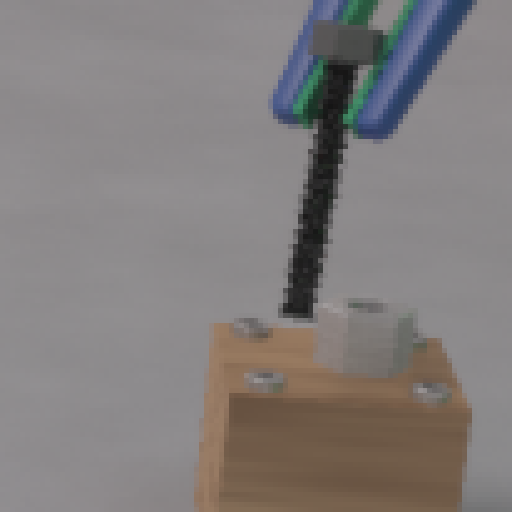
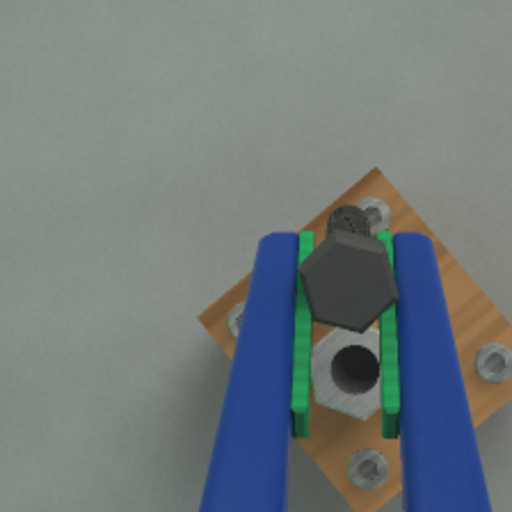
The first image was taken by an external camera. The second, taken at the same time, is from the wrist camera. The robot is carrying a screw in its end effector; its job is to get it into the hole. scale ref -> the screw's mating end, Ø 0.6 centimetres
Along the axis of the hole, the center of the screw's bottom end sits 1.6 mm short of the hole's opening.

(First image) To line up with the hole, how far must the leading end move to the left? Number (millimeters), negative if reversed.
-10
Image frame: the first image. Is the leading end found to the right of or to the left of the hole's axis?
left
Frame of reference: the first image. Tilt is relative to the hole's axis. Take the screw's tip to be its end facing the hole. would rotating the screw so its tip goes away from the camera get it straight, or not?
yes
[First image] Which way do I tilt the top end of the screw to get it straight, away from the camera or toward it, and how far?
Toward the camera, 12 degrees
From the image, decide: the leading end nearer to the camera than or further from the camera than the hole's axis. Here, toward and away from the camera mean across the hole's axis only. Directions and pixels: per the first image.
nearer
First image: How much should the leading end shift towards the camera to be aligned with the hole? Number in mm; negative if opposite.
-17
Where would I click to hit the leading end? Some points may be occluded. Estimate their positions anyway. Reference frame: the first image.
(296, 318)
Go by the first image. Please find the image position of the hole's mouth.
(368, 306)
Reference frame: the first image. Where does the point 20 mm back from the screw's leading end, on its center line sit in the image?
(322, 181)
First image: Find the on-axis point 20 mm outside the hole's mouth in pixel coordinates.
(383, 174)
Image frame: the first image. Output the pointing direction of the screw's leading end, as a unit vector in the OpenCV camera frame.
[-0.17, 0.97, 0.16]
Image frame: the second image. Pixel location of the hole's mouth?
(355, 369)
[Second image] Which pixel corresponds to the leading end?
(348, 224)
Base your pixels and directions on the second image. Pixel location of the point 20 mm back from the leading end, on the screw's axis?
(348, 249)
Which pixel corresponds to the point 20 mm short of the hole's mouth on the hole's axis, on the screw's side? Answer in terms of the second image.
(347, 379)
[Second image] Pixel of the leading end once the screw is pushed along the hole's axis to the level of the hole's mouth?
(348, 225)
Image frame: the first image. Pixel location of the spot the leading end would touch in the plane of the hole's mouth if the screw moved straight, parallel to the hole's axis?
(295, 329)
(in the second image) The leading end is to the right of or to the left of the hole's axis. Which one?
left
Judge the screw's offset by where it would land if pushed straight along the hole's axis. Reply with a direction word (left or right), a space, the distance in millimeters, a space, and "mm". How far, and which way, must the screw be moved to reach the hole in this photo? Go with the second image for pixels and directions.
right 1 mm
